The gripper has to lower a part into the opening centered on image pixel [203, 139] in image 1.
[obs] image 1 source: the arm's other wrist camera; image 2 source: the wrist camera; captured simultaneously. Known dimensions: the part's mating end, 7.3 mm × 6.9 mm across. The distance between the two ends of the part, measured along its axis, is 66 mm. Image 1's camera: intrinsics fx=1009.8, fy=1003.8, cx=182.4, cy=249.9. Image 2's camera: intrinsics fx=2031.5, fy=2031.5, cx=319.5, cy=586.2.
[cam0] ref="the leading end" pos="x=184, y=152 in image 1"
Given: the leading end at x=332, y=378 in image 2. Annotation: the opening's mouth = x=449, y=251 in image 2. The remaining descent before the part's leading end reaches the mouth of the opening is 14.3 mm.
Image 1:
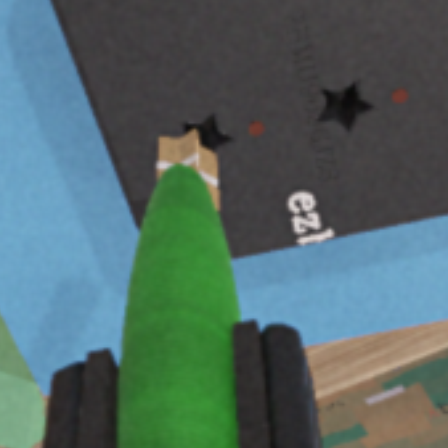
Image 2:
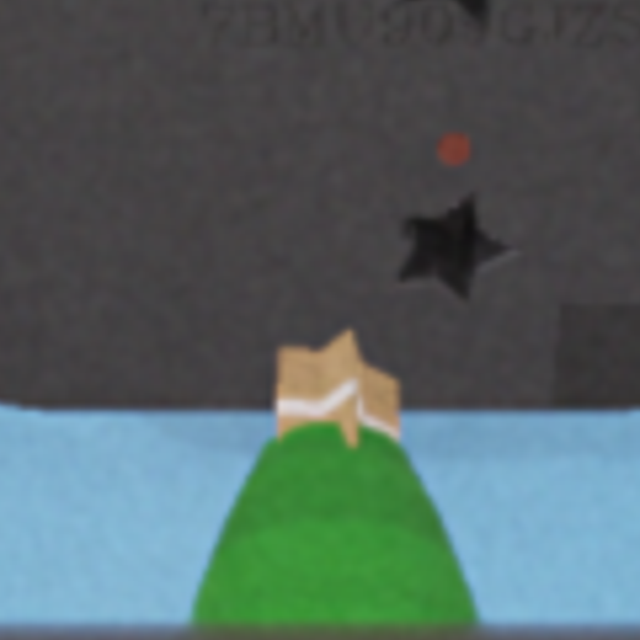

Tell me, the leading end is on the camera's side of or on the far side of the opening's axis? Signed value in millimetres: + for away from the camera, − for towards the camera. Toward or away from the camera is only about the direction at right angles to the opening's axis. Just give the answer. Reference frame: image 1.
-7.3
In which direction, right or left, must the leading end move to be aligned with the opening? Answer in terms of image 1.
right
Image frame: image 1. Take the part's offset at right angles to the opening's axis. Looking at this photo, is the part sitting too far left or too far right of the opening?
It's sitting too far left.
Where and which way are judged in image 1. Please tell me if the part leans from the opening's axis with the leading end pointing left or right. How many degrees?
0.0°
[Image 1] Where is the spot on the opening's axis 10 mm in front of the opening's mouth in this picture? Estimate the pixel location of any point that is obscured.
x=204, y=181
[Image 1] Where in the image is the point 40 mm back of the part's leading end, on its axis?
x=185, y=398
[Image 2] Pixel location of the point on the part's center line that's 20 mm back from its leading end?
x=334, y=589
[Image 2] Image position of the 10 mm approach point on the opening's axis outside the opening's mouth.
x=457, y=332
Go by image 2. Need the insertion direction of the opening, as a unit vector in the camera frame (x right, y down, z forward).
[0.00, -0.62, 0.78]
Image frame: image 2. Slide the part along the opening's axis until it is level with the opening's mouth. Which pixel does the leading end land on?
x=331, y=258
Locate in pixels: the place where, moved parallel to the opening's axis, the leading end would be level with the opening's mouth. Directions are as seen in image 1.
x=184, y=93
